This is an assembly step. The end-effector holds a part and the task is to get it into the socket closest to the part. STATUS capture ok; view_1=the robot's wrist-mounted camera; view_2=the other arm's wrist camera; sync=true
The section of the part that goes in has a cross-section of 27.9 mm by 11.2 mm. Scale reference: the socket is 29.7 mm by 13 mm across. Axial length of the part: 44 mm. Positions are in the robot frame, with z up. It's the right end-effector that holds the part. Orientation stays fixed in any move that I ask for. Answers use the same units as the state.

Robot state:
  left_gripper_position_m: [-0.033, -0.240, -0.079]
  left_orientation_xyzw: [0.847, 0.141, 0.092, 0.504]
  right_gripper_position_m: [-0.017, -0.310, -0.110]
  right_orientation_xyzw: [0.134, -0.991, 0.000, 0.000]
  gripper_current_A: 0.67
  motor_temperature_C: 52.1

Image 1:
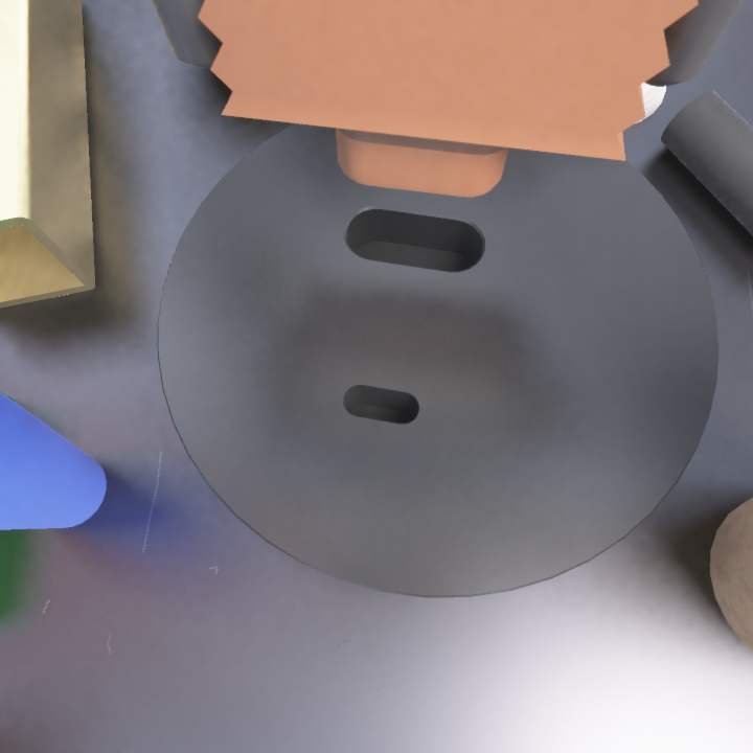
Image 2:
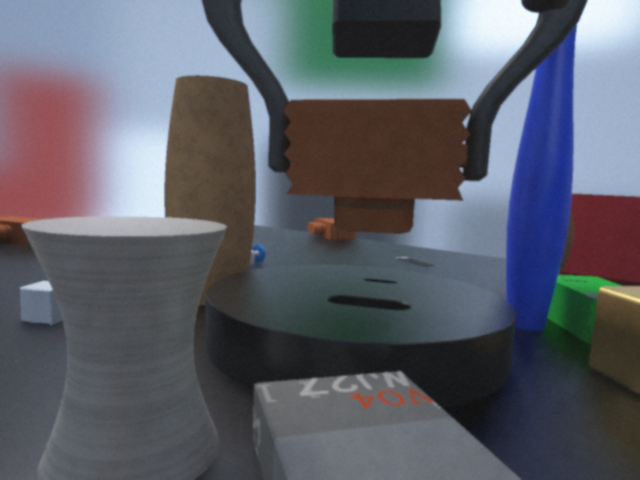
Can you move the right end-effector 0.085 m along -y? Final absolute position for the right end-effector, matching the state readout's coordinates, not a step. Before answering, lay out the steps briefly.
Now at [-0.017, -0.310, -0.110]
Move by [0.000, -0.085, 0.000]
x: -0.017 + 0.000 = -0.017
y: -0.310 - 0.085 = -0.395
z: -0.110 + 0.000 = -0.110
Answer: [-0.017, -0.395, -0.110]
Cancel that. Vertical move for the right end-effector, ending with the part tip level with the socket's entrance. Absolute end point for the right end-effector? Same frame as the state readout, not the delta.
[-0.017, -0.310, -0.136]
